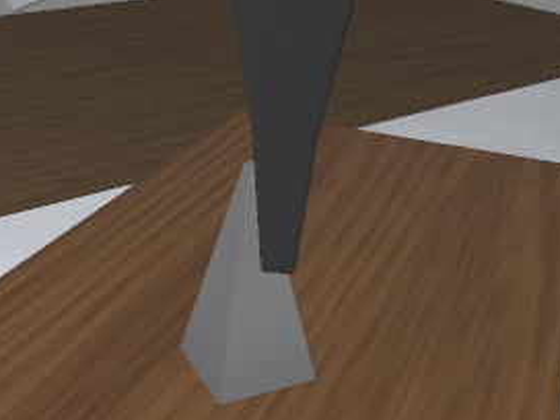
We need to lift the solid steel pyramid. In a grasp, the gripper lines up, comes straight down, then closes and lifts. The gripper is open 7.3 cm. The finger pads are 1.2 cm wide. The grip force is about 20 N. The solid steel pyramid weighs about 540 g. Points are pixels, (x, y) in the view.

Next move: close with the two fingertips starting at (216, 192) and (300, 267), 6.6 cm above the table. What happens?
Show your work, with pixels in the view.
Way in: clear.
The fingers overlap it by 2.7 cm from their tips.
Width at the pads: 1.5 cm
Once gripped, the pads press on it about 10° from head-on.
Weight: about 540 g
Center of mass: (247, 313), 0.2 cm horizontally from the middle of where it's gripped
The pads can hold that.
Answer: It's held firmly, and lifts cleanly.
